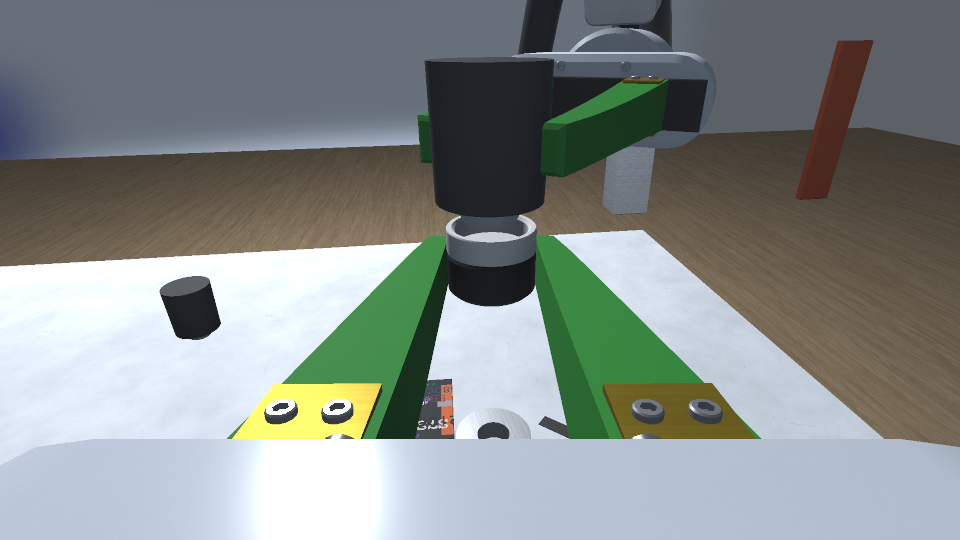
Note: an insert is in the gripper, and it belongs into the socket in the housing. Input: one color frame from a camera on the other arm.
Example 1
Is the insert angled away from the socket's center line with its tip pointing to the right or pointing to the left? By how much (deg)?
0°

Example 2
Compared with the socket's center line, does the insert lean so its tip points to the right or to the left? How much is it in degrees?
0°

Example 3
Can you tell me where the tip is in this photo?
(489, 220)

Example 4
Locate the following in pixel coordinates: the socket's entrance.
(491, 225)

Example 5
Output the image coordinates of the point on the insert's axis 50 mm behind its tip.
(489, 61)

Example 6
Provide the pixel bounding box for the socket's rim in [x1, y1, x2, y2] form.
[454, 213, 528, 239]

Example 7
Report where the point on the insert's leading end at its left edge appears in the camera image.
(464, 220)

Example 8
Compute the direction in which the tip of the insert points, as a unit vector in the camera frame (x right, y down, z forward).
[0.01, 0.90, 0.43]

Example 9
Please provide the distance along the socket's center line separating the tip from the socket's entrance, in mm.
2.0 mm

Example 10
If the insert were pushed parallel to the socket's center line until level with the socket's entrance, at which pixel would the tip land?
(489, 225)
